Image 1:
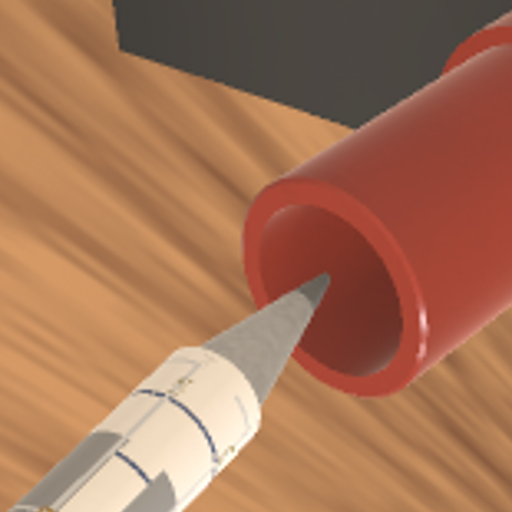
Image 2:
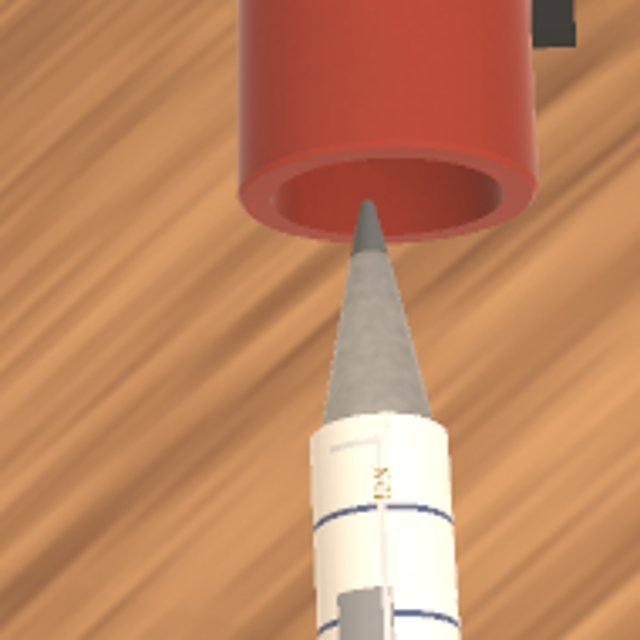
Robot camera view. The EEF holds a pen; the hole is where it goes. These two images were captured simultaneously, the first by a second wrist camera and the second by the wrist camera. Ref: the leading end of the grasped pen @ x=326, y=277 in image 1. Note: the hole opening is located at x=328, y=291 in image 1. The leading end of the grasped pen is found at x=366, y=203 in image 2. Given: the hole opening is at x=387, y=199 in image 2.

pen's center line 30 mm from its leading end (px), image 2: x=385, y=570
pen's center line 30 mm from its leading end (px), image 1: x=145, y=462

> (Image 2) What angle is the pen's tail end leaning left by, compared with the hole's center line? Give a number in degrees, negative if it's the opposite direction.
-1

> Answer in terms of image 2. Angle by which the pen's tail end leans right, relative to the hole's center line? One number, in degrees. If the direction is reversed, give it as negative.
1
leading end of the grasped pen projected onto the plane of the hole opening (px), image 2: x=366, y=200
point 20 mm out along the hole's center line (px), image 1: x=184, y=389

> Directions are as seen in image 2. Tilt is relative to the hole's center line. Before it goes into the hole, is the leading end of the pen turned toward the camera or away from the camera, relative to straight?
away

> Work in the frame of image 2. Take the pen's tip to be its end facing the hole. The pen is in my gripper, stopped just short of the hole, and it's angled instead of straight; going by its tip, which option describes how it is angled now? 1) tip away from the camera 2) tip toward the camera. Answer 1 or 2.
1

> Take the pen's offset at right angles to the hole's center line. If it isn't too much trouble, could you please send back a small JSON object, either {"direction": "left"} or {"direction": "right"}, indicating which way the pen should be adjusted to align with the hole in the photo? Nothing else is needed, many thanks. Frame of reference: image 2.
{"direction": "right"}

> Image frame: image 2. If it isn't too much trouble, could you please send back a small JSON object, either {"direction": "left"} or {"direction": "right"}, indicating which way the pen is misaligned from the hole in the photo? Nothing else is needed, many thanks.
{"direction": "left"}
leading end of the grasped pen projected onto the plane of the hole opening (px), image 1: x=327, y=276
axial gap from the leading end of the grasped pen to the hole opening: 0 mm
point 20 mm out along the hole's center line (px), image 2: x=394, y=450

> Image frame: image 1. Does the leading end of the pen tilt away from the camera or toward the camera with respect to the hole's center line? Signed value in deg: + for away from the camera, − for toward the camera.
5
